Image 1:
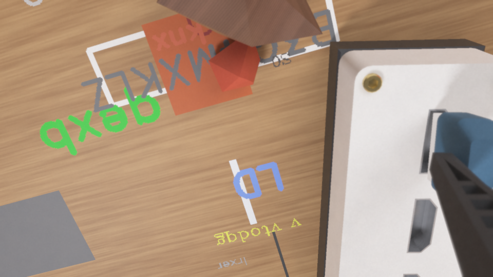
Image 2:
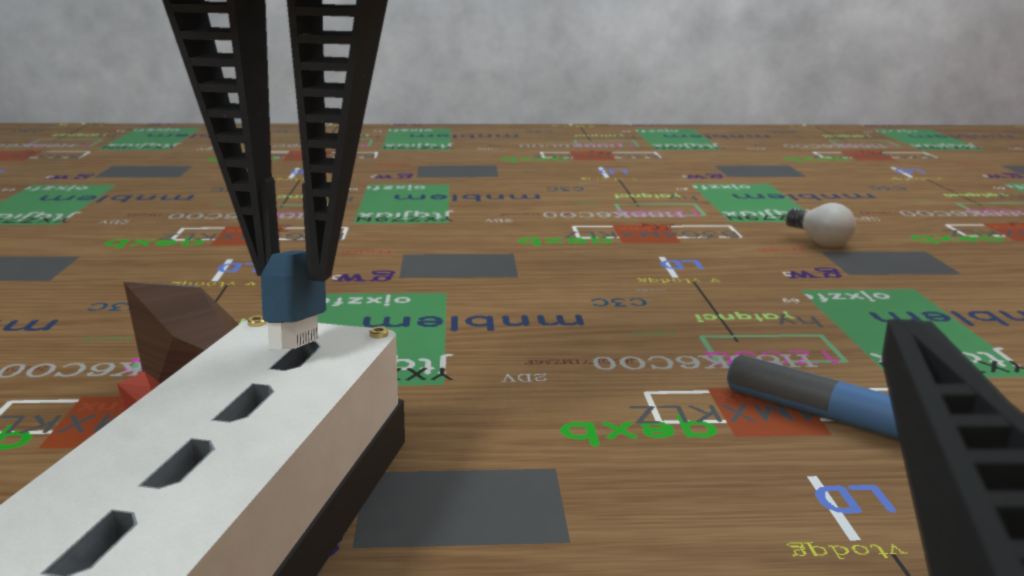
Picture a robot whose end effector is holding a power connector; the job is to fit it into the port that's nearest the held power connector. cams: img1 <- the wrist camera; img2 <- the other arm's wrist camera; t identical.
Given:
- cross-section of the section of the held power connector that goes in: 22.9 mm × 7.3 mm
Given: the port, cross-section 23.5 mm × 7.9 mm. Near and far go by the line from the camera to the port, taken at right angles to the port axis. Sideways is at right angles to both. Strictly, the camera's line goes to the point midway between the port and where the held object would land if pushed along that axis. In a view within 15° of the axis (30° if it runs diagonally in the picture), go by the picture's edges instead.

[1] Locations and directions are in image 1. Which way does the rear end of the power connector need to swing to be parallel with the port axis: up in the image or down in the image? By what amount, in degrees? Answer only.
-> down, 6°
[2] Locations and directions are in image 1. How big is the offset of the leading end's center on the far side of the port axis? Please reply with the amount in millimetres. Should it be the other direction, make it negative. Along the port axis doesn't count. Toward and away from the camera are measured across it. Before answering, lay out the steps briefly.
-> Image 1: leading end at [441, 146], port at [436, 142]
Image 2: leading end at [296, 343], port at [297, 355]
Let g be the gap along the axis, d the offset away from image 1's camera, and s the offset downward in image 1
s ≈ 0.0 mm
In image 1 it looks 1.9 mm out along the axis: 0.55 g + 0.84 d = 1.9
In image 2 it looks 3.7 mm out along the axis: 0.92 g - 0.36 d - 0.15 s = 3.7
Solving: g = 3.9 mm, d = -0.3 mm
So: -0.3
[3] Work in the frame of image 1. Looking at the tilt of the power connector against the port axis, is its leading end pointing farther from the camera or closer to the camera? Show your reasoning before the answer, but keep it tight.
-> Leading end at [441, 146]
20 mm back along its center line: [467, 161]
If it were straight, that would be at [470, 174]
The difference has a component of 10.9 px closer to the camera
At about 2.91 px/mm, that's 10.9 / 2.91 = 3.7 mm
Its rear end leans asin(3.7 / 20) = 11° that way, so its leading end points farther from the camera
So: farther
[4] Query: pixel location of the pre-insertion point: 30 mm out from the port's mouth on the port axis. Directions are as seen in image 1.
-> [481, 184]
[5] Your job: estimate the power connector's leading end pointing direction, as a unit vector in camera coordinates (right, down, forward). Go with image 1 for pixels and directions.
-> [0.07, -0.19, 0.98]
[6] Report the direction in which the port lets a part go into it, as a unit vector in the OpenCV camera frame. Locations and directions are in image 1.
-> [0.00, -0.39, 0.92]
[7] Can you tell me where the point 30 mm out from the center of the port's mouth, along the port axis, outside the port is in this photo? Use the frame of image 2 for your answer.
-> [291, 264]
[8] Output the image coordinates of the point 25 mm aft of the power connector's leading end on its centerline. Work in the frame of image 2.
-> [293, 264]
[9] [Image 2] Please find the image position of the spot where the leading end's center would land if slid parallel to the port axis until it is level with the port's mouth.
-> [297, 354]
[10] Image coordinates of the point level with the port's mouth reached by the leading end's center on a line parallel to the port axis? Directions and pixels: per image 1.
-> [436, 142]
